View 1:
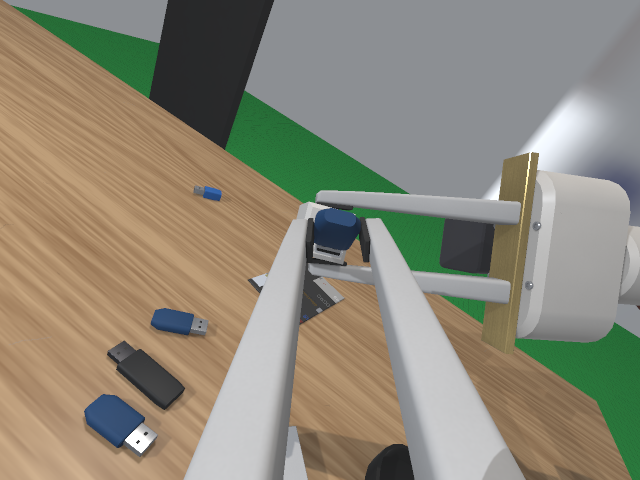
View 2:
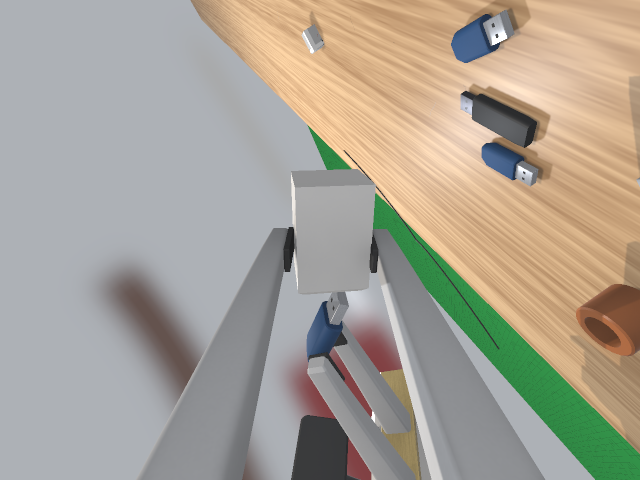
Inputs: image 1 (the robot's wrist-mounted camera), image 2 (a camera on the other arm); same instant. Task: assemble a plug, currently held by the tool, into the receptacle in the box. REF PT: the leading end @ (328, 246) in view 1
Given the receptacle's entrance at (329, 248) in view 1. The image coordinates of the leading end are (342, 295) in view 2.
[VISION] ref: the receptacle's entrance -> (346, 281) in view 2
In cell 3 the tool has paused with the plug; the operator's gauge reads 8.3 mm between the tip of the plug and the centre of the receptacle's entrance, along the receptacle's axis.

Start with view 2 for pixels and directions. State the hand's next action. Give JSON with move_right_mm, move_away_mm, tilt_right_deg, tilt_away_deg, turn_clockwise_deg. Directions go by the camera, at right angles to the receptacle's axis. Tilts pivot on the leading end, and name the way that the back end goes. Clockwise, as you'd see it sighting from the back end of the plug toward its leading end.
{"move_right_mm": 1.7, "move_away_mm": -1.9, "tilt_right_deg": 20, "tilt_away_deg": -6, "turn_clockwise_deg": -1}
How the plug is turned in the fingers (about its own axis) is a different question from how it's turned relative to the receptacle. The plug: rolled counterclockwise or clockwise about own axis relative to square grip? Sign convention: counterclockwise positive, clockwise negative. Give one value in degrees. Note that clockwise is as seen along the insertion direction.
-12.8
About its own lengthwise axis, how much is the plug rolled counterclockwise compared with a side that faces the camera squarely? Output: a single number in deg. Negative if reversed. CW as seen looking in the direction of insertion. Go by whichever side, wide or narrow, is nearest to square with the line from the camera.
-27.4
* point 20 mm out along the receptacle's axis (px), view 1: (337, 252)
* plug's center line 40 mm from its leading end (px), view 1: (340, 217)
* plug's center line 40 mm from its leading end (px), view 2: (312, 354)
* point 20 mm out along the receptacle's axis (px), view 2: (345, 320)
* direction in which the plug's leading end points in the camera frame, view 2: [0.33, -0.81, -0.49]
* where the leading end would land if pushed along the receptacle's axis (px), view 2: (342, 278)
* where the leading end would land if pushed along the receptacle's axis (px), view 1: (325, 245)
